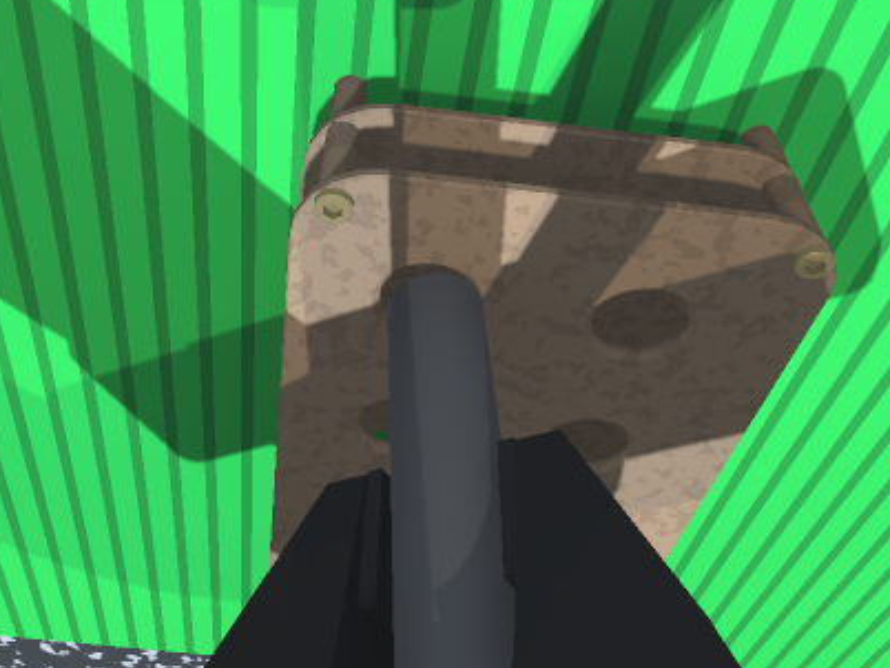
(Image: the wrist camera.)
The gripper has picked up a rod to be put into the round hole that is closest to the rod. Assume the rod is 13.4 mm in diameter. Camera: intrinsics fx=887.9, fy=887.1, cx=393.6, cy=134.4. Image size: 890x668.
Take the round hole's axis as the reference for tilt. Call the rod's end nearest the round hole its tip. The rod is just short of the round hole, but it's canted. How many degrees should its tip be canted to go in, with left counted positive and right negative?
-3.7°
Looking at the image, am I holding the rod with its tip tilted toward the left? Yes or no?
Yes
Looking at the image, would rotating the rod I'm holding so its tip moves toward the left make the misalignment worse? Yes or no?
Yes
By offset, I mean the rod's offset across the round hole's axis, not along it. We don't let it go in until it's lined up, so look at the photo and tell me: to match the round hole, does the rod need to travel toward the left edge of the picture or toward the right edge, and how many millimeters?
Toward the left edge, 1 mm
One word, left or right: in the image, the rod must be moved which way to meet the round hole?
left
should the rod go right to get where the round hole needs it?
no
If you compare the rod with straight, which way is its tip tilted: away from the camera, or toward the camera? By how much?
Away from the camera, 3.5 degrees
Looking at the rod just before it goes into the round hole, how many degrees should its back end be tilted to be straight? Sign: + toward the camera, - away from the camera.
-3.5°
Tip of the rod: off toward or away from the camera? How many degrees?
Away, 3.5°
